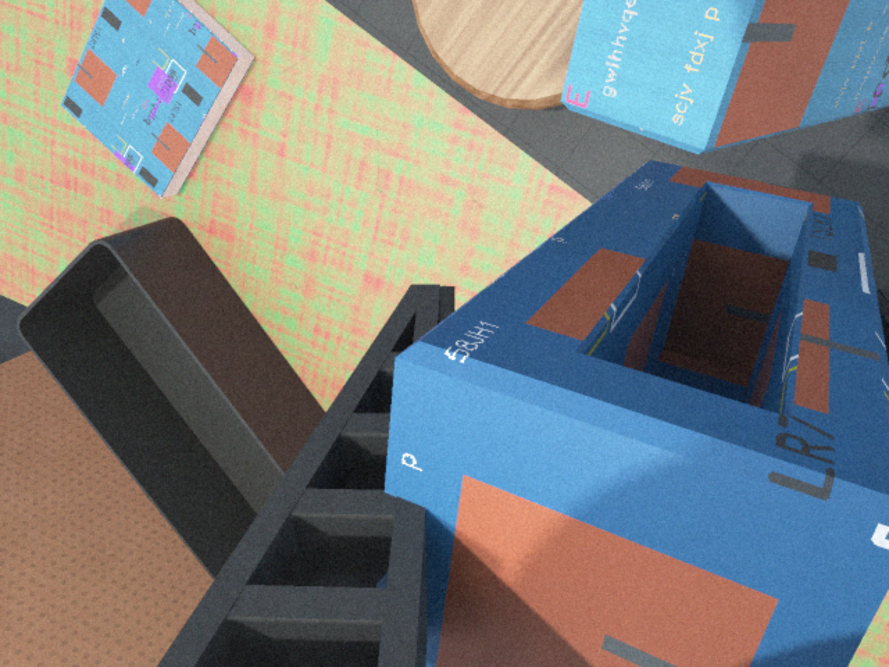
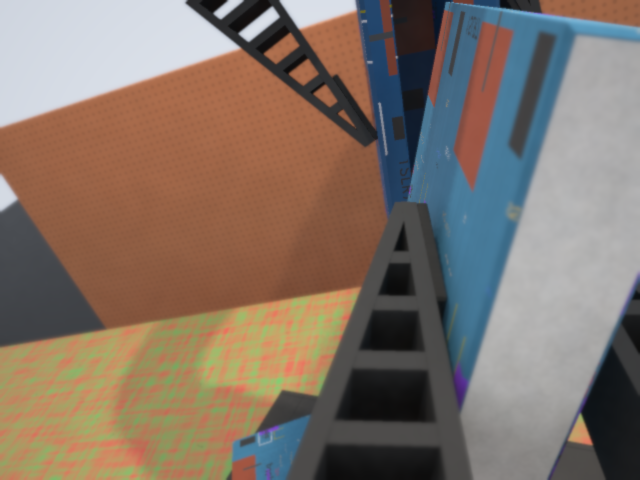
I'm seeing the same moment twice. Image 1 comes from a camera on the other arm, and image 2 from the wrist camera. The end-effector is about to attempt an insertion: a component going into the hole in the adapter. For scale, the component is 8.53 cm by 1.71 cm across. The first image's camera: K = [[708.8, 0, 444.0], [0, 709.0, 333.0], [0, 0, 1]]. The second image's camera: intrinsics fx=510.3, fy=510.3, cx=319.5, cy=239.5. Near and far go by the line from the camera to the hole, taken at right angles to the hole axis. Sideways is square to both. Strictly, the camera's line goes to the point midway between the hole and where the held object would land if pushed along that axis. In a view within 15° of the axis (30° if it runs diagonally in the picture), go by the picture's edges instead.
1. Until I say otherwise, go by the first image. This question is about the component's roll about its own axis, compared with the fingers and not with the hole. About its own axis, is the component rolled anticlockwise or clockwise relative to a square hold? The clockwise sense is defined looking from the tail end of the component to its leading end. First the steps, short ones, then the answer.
Across its leading end, its midline runs from (728, 90) to (833, 120)
Square in the fingers, that would run from (726, 90) to (835, 119)
So it's rolled about 6° clockwise
Answer: clockwise
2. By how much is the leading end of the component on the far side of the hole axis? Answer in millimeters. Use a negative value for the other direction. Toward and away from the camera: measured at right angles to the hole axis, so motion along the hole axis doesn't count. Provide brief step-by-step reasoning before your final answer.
The first image: leading end at (779, 104), hole at (732, 253)
The second image: leading end at (444, 150), hole at (430, 103)
Let g be the gap along the axis, d the offset away from the first image's camera, and s the offset to the right in the first image
s ≈ 0.2 mm
In the first image it looks 21.8 mm out along the axis: 0.96 g + 0.28 d = 21.8
In the second image it looks 14.6 mm out along the axis: 0.28 g + 0.85 d - 0.45 s = 14.6
Solving: g = 19.5 mm, d = 10.8 mm
Answer: +10.8
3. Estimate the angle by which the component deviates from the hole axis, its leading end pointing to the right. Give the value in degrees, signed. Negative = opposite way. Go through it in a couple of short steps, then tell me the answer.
Leading end at (779, 104)
10 mm back along its center line: (807, 30)
If it were straight, that would be at (802, 29)
The difference has a component of 5.9 px to the right
At about 7.93 px/mm, that's 5.9 / 7.93 = 0.7 mm
Its tail end leans asin(0.7 / 10) = 4° that way, so its leading end points to the left
Answer: -4
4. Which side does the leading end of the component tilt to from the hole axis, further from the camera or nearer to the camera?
further
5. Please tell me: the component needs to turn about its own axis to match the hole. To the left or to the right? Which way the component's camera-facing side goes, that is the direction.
right
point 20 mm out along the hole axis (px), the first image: (776, 108)
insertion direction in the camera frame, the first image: [-0.10, 0.89, 0.45]
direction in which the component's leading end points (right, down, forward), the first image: [-0.15, 0.85, 0.51]
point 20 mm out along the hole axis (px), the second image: (441, 118)
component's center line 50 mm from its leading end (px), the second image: (467, 210)
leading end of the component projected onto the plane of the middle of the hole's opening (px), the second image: (433, 133)
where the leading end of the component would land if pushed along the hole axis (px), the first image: (739, 234)
